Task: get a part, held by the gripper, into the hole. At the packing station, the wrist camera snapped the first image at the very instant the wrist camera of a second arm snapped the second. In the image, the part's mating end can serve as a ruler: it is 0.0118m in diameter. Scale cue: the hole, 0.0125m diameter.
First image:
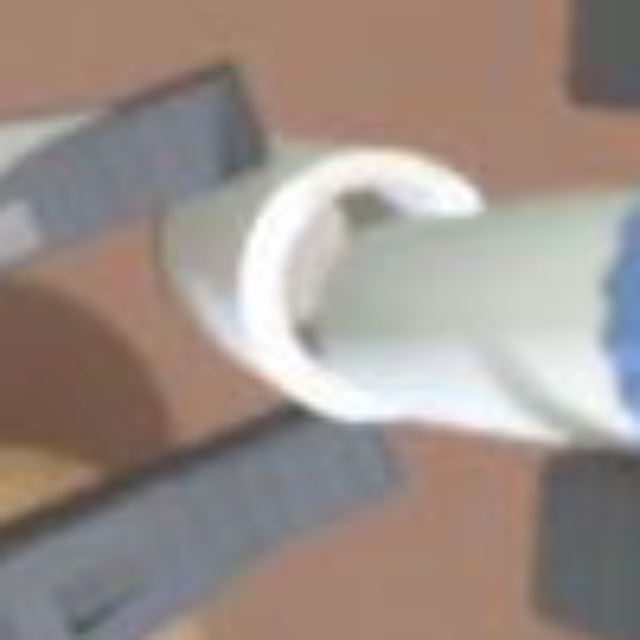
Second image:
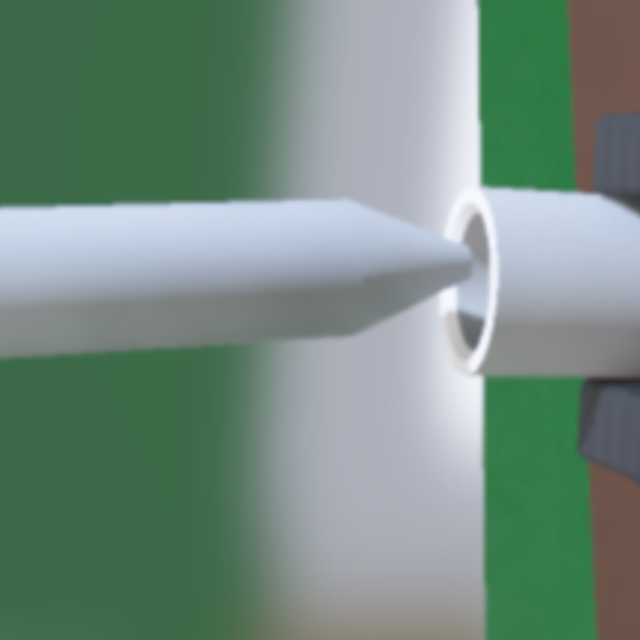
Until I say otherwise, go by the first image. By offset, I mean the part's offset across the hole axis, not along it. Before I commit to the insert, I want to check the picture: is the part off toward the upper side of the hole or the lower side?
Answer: It's off toward the lower side in the picture.
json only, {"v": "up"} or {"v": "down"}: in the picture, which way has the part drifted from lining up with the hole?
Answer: {"v": "down"}
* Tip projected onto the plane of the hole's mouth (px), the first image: (371, 315)
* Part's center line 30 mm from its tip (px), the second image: (111, 278)
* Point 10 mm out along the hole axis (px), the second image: (356, 277)
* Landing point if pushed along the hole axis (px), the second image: (470, 262)
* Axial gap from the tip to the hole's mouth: 0 mm
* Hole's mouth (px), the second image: (466, 280)
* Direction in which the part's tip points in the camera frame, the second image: [0.95, -0.02, 0.31]
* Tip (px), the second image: (467, 262)
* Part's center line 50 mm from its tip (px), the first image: (616, 316)
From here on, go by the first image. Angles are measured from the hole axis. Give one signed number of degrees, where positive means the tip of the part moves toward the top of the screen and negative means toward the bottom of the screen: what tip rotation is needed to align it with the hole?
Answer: 5.1
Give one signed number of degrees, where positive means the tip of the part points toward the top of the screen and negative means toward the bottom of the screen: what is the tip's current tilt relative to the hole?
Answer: -5.1
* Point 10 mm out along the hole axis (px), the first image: (412, 297)
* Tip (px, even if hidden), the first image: (372, 315)
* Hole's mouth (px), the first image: (375, 284)
